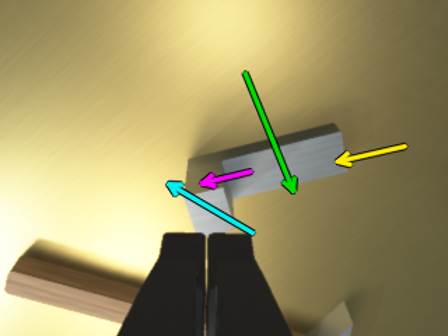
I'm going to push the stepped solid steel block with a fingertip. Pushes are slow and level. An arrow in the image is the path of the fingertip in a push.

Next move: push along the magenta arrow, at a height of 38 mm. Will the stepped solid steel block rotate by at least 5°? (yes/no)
yes
